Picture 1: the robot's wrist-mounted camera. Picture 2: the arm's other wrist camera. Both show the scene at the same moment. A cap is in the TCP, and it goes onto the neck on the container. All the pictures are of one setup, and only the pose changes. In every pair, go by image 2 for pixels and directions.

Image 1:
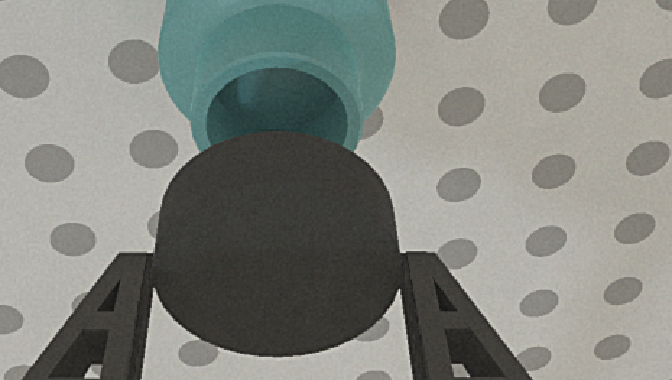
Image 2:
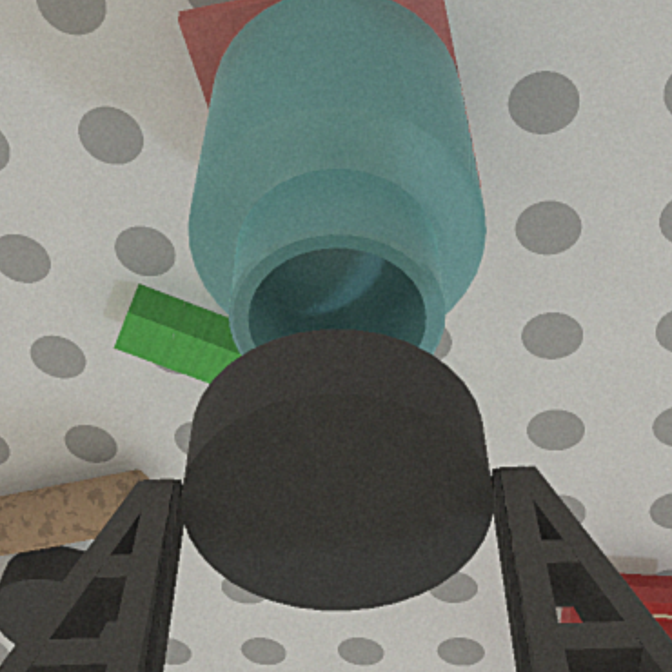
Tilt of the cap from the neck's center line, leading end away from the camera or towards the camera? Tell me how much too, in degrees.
0 deg

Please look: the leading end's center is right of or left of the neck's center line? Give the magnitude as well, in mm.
0.0 mm

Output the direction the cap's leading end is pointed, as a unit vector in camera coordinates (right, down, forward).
[0.00, -0.60, 0.80]

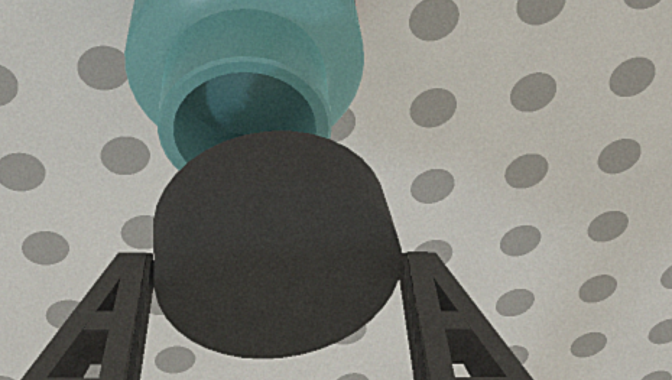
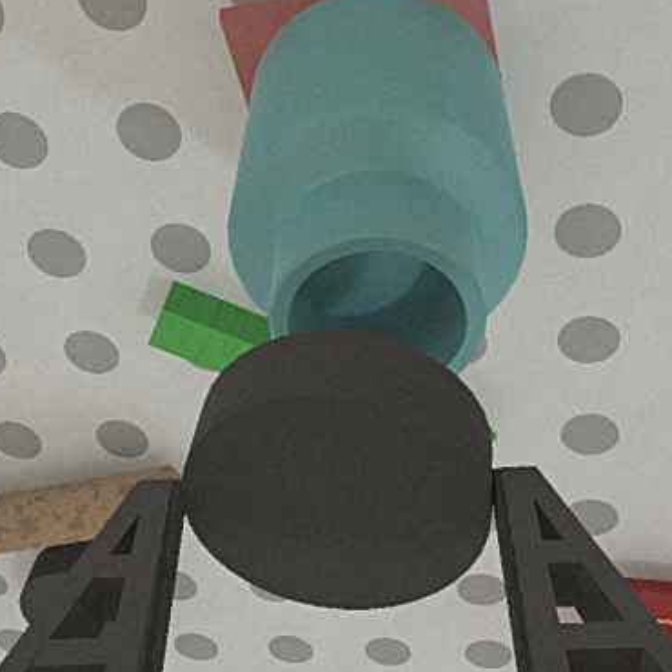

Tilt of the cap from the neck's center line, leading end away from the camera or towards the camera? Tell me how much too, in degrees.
1 deg towards

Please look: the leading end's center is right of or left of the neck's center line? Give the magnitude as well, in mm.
3.9 mm left

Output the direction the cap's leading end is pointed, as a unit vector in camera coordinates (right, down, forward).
[0.12, -0.61, 0.78]

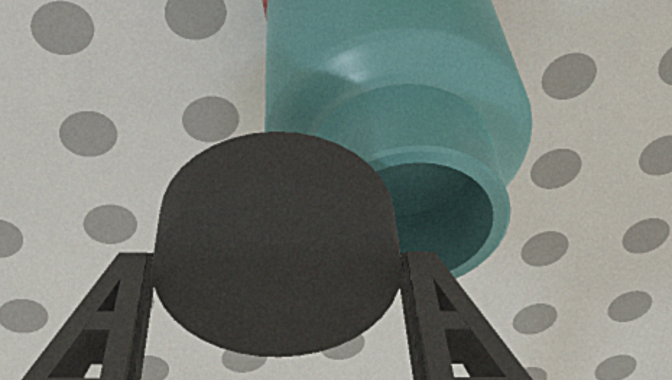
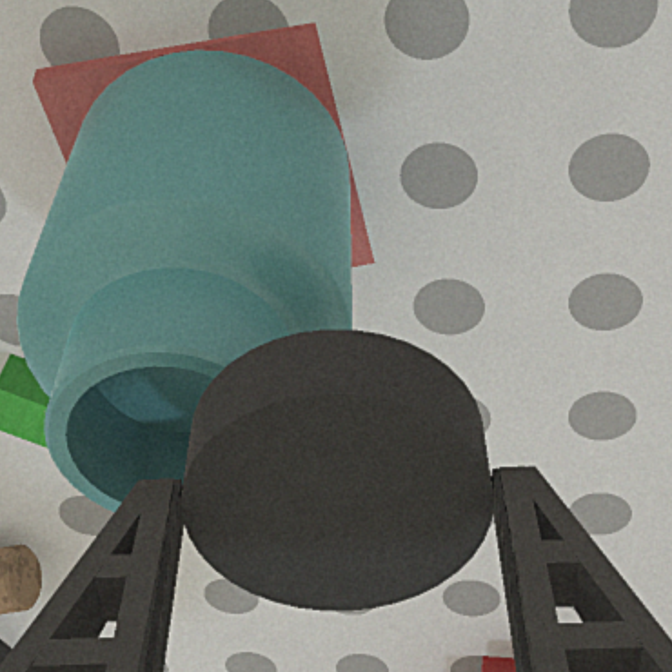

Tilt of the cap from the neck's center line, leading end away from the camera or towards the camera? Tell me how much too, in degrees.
0 deg

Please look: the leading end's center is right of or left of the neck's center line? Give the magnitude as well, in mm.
20.4 mm right

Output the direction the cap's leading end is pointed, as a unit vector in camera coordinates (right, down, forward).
[0.00, -0.60, 0.80]

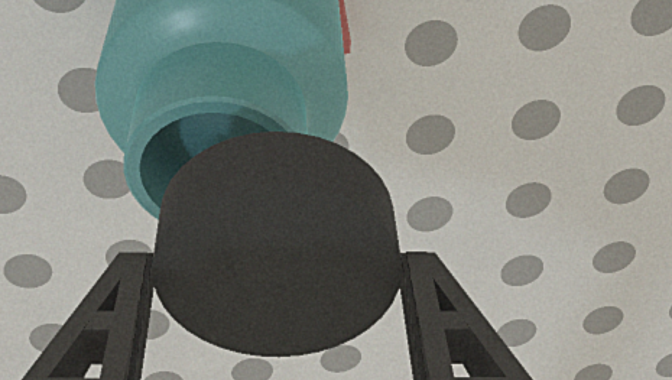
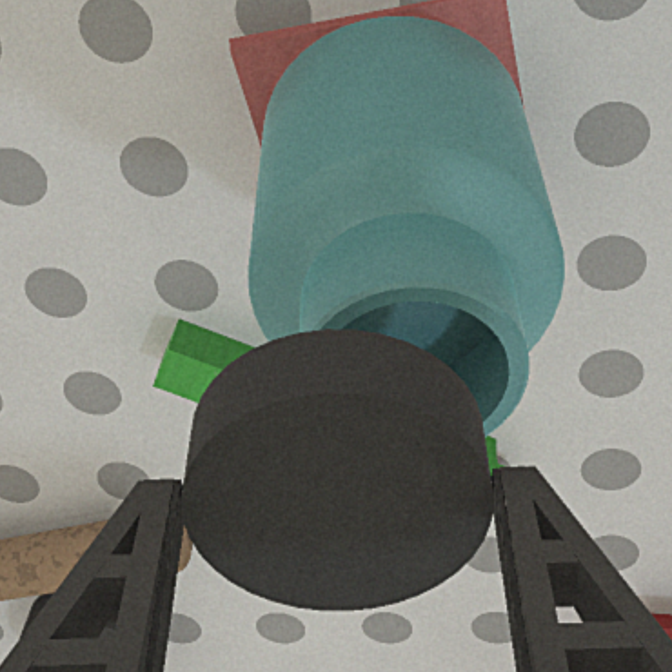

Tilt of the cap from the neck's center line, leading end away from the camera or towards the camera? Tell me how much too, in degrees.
0 deg

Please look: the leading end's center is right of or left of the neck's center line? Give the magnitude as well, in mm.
9.8 mm left

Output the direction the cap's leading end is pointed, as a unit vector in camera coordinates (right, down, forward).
[0.00, -0.60, 0.80]
